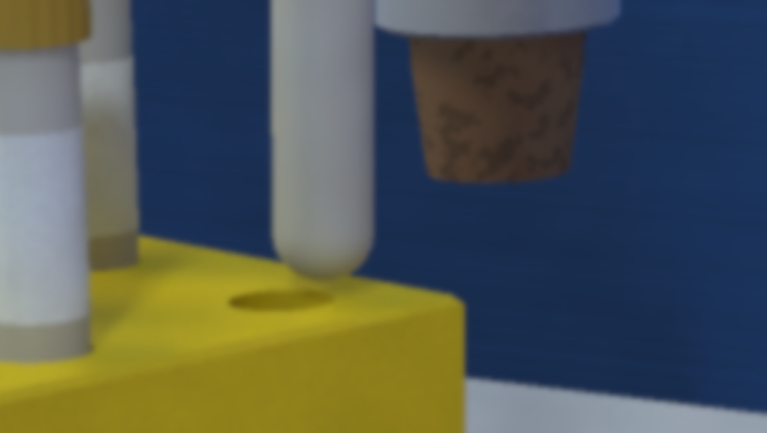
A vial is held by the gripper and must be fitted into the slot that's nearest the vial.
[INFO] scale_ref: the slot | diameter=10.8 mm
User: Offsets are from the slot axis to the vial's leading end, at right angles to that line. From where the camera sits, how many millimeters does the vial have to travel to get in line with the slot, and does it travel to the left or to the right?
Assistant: 4 mm, to the left
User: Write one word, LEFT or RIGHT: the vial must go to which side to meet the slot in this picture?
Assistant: LEFT
